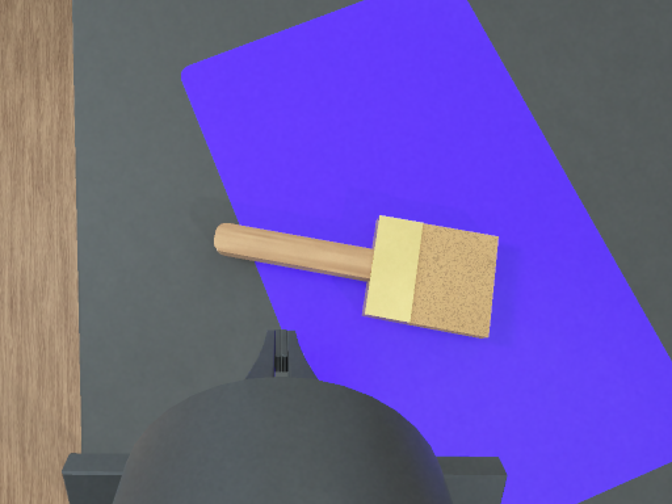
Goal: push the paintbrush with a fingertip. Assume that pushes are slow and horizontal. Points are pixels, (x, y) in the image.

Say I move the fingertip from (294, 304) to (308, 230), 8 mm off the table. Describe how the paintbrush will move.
It slides, and turns clockwise by about 15° (seen from above).

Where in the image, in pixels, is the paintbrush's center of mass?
(382, 267)

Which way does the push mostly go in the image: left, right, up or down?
up
